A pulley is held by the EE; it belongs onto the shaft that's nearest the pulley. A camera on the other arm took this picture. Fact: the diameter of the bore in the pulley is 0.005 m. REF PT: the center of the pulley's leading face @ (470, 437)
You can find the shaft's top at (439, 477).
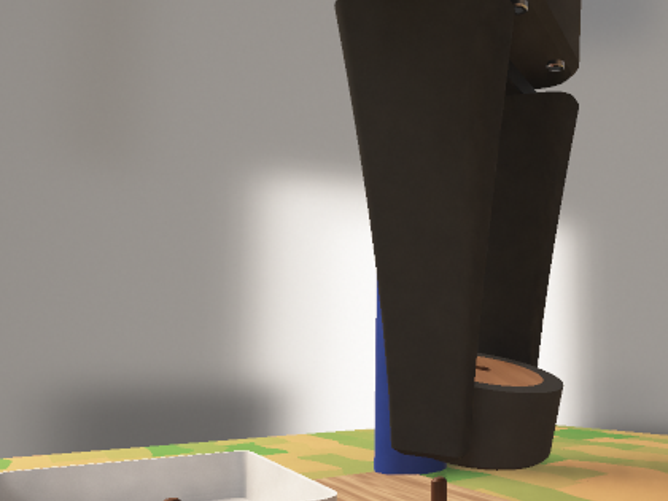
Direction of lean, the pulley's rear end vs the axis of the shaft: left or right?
right
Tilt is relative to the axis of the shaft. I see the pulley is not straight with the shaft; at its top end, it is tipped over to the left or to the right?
It is tipped to the right.
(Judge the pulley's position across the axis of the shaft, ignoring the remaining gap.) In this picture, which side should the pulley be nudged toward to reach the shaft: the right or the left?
It should be nudged toward the left.
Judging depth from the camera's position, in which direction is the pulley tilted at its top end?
Toward the camera's position
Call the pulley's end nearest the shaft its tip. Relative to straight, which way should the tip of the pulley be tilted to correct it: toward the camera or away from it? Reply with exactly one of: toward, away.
toward
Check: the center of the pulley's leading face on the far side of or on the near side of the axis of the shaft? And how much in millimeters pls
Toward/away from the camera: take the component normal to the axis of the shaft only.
Unclear from this view: somewhere between 11.0 mm to the near side and 1.0 mm to the near side. A closer look or another angle would help.
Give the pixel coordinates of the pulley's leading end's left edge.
(390, 426)
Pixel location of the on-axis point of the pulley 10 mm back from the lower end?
(477, 401)
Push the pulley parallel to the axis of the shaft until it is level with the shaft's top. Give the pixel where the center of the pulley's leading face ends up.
(470, 479)
